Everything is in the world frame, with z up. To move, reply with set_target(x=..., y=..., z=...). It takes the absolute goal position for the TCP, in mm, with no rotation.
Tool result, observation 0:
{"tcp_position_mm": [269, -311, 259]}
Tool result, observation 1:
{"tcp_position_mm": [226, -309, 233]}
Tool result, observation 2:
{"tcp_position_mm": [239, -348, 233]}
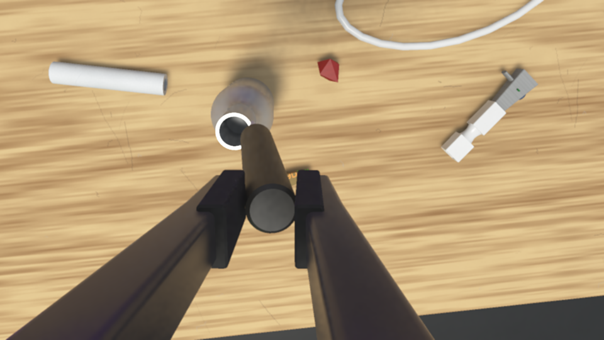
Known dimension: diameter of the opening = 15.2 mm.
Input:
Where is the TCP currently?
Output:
[239, -348, 233]

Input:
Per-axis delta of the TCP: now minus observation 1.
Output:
[13, -39, 0]
